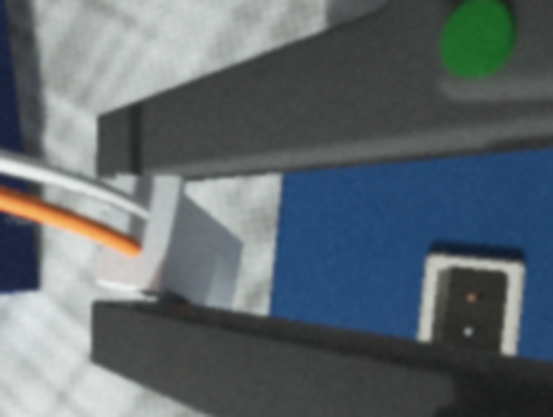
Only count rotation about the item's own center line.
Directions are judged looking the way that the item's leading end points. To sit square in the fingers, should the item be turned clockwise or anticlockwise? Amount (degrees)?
anticlockwise, 6 deg

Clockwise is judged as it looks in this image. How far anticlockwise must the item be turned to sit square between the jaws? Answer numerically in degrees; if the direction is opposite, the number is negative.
6

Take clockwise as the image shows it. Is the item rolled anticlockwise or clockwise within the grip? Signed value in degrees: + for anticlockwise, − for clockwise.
-6
